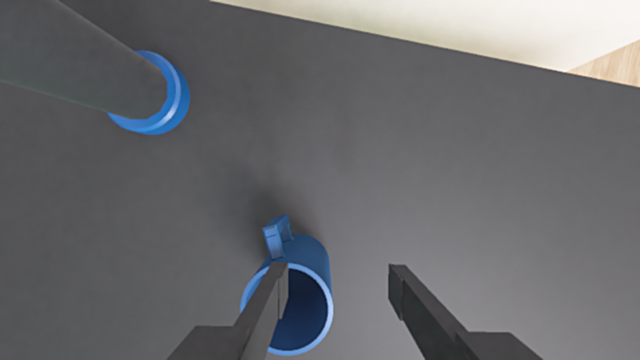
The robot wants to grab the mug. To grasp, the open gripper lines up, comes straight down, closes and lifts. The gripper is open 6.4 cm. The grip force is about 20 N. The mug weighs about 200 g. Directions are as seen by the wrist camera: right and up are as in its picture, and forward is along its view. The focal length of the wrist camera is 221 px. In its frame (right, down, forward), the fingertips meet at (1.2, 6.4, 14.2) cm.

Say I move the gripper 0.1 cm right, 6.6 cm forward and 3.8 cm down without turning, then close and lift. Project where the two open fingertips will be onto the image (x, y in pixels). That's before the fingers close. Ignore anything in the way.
(299, 287) and (367, 288)

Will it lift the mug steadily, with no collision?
Yes.

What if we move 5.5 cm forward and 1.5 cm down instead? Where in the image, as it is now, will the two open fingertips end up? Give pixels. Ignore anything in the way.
(297, 267) and (369, 269)

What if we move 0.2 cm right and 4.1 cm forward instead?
(297, 256) and (375, 257)

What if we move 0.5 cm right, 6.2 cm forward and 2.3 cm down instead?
(303, 273) and (372, 274)

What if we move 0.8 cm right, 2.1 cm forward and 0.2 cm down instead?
(302, 268) and (389, 269)

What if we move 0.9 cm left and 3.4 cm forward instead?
(282, 260) and (363, 261)

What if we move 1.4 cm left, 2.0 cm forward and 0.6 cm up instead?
(273, 259) and (360, 260)
